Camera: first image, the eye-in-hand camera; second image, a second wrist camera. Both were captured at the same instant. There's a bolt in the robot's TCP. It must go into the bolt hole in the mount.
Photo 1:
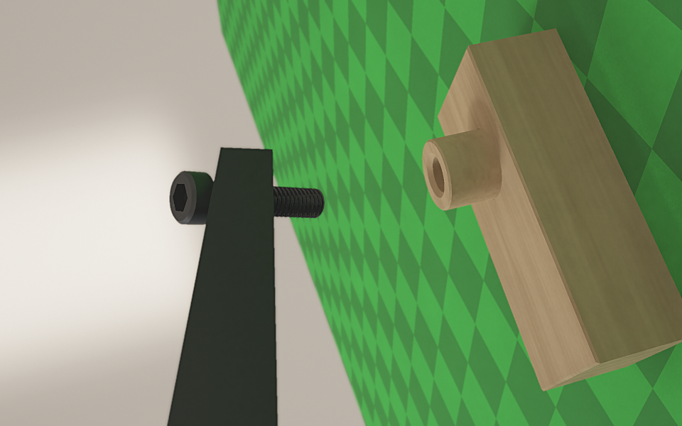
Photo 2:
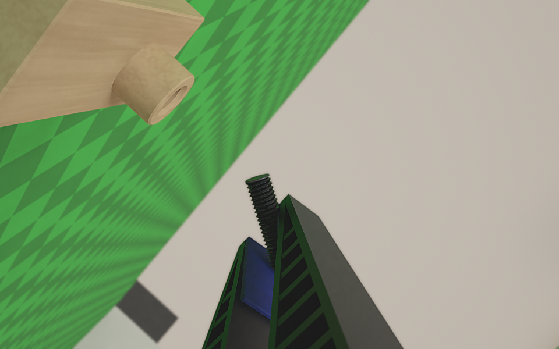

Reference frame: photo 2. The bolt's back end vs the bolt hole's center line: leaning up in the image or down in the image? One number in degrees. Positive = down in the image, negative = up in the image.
30
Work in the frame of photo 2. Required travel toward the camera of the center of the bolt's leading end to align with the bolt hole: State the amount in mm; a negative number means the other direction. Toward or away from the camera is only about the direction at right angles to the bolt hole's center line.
-0.1
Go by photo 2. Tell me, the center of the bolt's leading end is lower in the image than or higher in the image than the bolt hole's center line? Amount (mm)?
higher, 0.3 mm
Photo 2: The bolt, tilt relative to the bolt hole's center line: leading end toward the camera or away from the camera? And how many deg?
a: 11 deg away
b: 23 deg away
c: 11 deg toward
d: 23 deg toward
c
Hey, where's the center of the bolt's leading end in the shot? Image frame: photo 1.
(315, 203)
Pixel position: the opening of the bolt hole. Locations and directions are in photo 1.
(435, 175)
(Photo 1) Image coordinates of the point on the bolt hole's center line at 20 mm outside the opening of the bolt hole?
(340, 197)
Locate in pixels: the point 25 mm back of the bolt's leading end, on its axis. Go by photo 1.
(202, 198)
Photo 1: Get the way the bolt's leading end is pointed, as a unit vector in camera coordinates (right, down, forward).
[0.77, 0.02, 0.64]
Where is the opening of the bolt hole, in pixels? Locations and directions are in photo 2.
(172, 101)
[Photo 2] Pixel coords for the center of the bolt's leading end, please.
(257, 177)
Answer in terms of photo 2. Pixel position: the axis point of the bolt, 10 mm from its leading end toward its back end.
(270, 219)
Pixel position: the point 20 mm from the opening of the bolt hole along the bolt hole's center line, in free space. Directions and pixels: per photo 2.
(239, 162)
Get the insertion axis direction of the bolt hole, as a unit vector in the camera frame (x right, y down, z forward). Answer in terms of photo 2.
[-0.74, -0.68, 0.00]
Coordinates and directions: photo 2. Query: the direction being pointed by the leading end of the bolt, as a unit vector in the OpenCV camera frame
[-0.29, -0.94, -0.15]
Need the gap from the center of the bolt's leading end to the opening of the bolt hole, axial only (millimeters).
25.0 mm
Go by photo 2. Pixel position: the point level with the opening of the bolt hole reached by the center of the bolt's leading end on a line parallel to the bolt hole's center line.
(173, 100)
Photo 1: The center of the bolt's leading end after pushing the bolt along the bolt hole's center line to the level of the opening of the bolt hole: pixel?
(434, 176)
